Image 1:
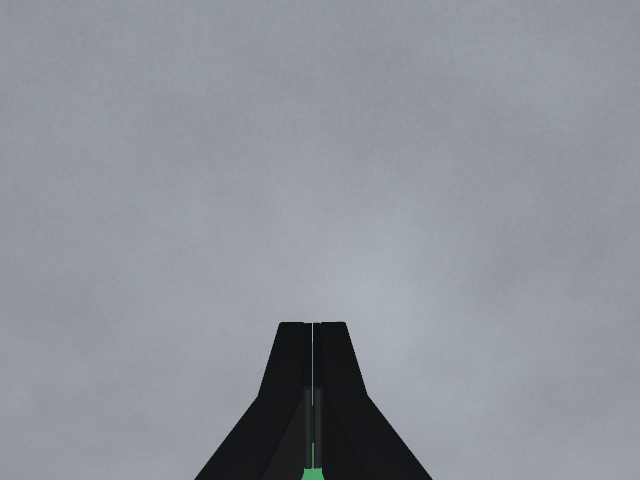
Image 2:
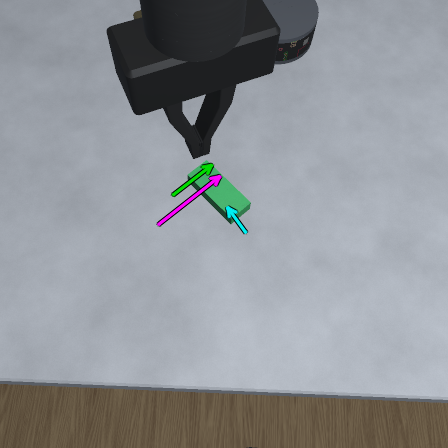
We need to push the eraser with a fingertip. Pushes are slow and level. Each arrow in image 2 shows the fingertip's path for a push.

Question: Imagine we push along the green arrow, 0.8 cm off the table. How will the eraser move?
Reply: It slides, and turns clockwise by about 50° (seen from above).
